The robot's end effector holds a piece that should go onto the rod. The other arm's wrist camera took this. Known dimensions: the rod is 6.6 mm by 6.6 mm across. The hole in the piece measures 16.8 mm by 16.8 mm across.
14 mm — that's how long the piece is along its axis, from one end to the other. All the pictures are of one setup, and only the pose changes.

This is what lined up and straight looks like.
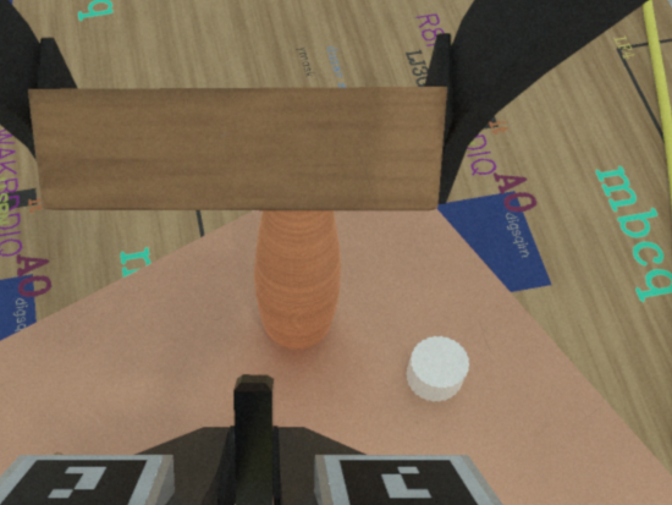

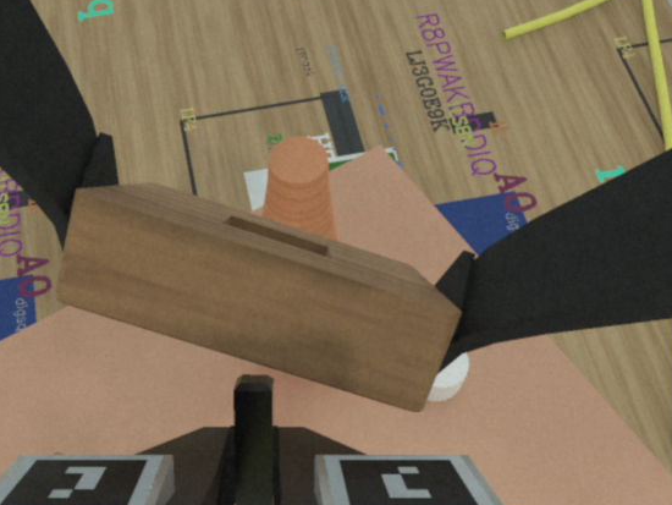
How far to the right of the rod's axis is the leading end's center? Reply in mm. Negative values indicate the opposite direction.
-0.1
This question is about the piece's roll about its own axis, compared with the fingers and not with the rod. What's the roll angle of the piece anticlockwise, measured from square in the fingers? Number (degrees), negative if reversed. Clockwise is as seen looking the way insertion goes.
0
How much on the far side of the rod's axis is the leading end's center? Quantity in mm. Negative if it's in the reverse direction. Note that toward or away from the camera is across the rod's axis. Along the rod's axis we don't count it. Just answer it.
-4.4
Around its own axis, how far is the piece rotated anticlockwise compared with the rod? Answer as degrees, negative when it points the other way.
0
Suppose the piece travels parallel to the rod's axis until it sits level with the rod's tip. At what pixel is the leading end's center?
[253, 386]
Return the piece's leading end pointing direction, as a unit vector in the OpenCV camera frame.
[-0.29, 0.90, 0.33]

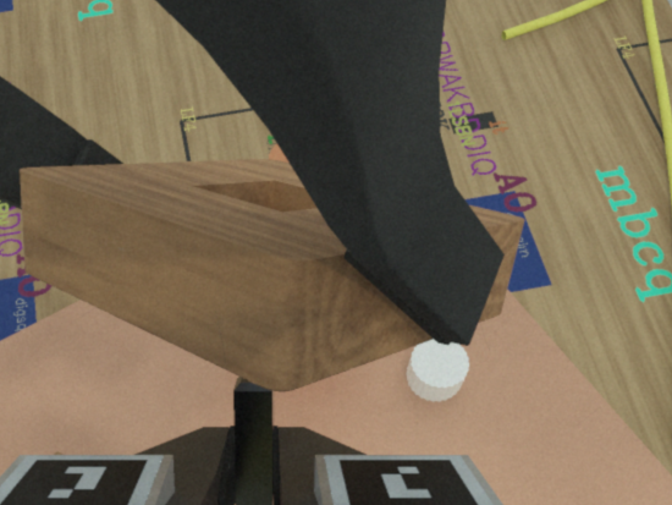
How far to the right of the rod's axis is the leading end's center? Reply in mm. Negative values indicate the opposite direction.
+2.4
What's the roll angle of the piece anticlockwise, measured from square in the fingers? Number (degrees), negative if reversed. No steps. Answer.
0
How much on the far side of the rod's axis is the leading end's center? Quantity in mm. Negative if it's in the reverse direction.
-13.9
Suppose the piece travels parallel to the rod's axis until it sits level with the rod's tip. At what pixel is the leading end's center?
[269, 407]
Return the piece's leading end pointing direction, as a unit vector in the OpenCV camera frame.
[-0.10, 0.88, 0.45]

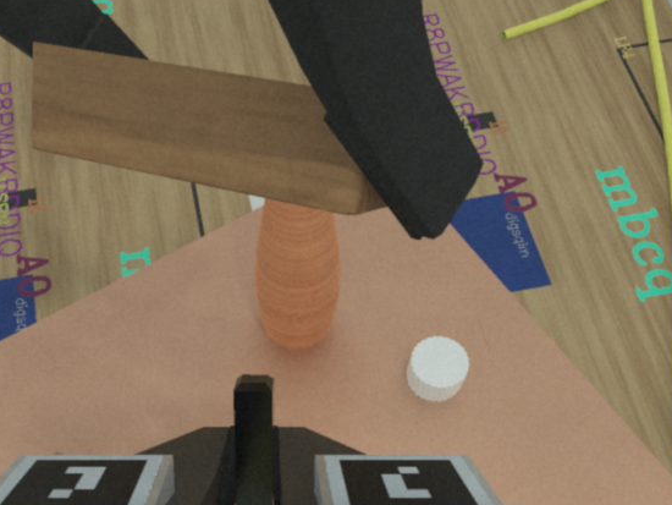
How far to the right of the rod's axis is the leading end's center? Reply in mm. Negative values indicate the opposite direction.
+0.1
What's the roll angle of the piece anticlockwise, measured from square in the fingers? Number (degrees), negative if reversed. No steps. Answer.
+28
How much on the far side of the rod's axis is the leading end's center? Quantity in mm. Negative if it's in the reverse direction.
+7.5
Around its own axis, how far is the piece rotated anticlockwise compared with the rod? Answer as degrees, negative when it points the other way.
-20
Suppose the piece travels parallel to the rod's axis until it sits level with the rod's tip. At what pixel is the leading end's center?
[254, 365]
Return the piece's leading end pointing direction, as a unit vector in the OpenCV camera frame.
[-0.15, 0.90, 0.40]

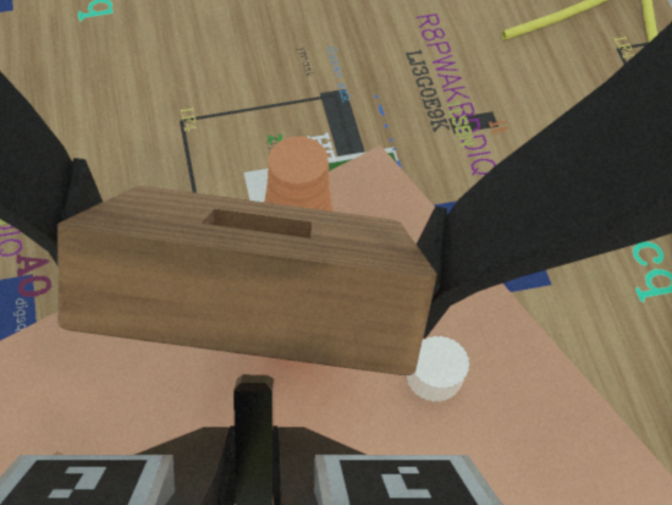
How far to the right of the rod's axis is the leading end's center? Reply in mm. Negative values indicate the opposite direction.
-0.5
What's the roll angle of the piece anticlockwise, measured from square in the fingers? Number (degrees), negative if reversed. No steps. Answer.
0
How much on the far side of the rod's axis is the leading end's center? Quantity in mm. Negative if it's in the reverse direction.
+2.1
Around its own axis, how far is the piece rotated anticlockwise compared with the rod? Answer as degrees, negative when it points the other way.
0
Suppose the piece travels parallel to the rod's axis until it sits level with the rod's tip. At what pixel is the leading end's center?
[251, 374]
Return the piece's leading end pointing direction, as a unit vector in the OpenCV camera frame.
[-0.12, 0.91, 0.41]

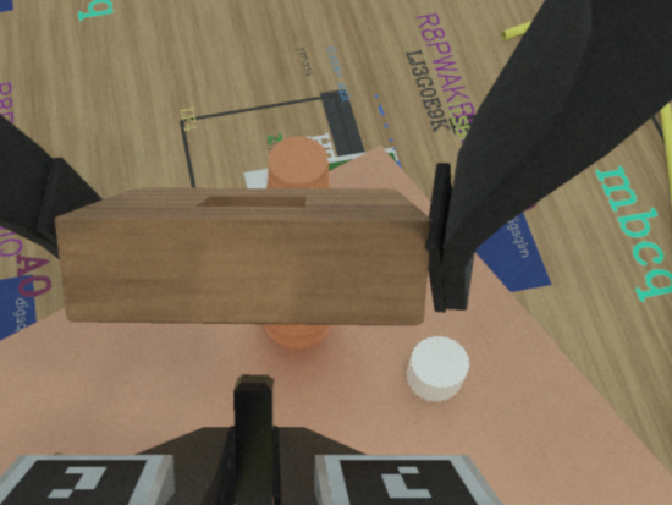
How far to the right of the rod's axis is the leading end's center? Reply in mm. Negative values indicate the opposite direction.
+0.4
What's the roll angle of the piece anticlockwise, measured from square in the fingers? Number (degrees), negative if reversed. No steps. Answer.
+15
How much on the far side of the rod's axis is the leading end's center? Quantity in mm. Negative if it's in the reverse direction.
+4.3
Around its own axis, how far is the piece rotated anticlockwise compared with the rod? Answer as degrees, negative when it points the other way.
0
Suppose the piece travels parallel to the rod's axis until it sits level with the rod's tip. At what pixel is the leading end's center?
[256, 370]
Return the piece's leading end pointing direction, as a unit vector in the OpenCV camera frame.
[0.00, 0.92, 0.38]

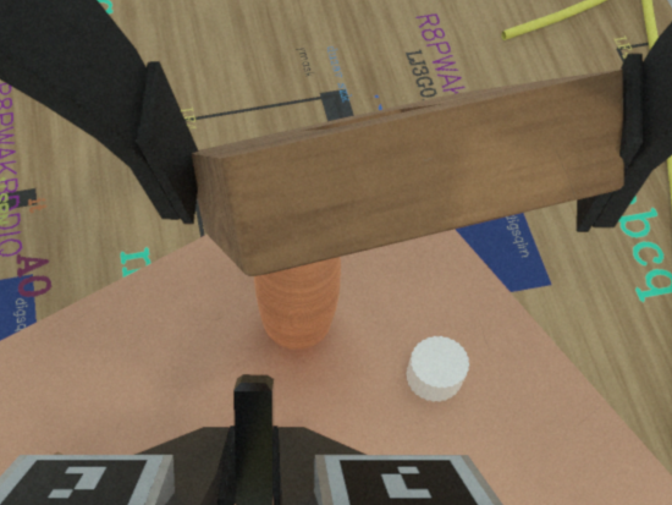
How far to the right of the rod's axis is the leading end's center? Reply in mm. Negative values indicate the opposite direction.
+20.0
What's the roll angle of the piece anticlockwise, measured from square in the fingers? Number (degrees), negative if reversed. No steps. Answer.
+21
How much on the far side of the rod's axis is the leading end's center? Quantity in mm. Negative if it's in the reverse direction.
-1.1
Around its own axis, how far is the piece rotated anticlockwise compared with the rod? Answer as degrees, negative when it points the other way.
+14
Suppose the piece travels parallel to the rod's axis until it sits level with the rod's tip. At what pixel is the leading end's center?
[370, 382]
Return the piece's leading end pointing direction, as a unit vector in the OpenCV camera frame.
[0.20, 0.90, 0.39]

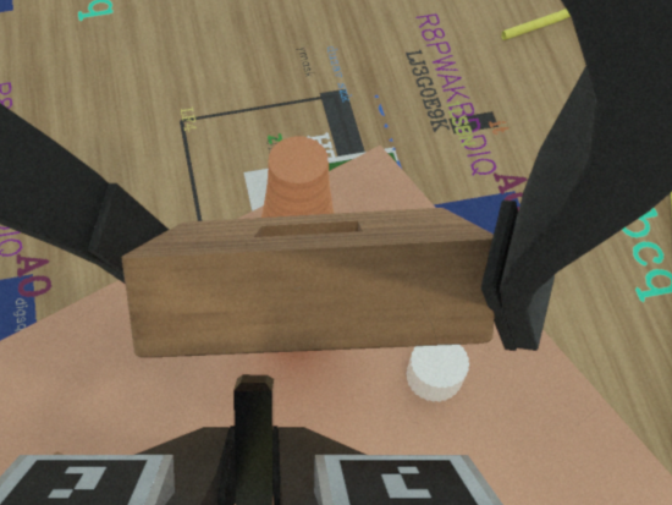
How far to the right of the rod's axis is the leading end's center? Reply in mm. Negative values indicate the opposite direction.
+10.0
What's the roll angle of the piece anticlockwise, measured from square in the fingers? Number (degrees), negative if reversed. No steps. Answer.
+25
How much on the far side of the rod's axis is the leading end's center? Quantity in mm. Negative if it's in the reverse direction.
+3.2
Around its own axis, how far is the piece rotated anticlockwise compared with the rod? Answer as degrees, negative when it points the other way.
0
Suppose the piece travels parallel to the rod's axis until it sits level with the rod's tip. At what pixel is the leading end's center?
[311, 372]
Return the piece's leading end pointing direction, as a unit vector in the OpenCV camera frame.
[0.06, 0.93, 0.35]
